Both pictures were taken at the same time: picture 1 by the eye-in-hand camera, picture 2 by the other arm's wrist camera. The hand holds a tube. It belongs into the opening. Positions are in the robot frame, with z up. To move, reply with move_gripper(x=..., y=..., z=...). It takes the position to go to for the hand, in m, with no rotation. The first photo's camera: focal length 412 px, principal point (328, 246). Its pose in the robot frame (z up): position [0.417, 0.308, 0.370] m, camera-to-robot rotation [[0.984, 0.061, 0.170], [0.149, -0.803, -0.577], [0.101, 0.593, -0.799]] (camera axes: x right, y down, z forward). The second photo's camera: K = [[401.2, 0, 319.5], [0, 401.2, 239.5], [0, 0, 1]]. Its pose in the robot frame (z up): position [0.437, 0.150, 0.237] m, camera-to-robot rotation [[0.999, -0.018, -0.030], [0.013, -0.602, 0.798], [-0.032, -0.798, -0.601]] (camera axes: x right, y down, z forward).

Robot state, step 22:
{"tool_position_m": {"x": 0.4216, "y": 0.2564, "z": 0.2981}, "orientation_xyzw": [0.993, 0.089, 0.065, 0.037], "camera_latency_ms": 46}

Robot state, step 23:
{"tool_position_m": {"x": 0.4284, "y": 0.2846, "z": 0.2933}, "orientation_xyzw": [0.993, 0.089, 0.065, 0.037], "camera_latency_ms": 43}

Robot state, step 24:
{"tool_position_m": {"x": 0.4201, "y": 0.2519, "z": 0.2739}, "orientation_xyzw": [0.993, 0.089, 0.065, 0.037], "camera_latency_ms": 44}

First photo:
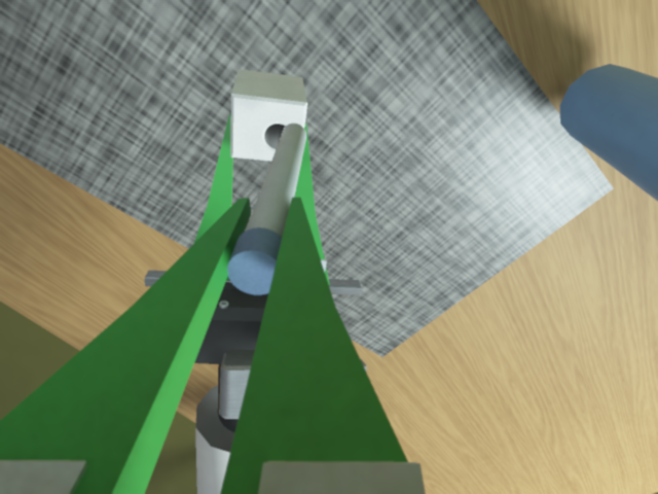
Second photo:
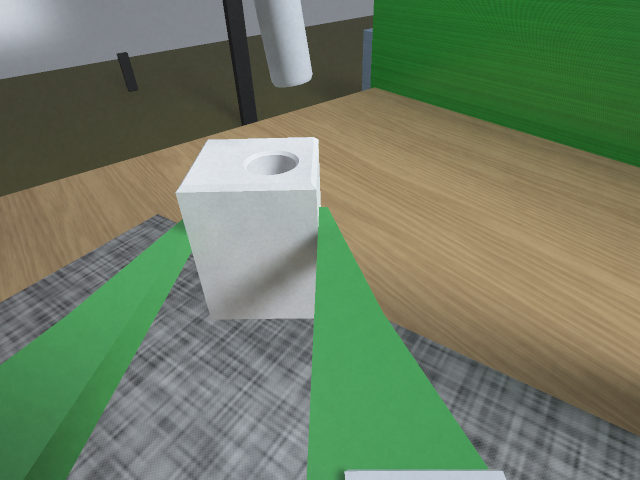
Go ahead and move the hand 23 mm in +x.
move_gripper(x=0.4431, y=0.2519, z=0.2739)
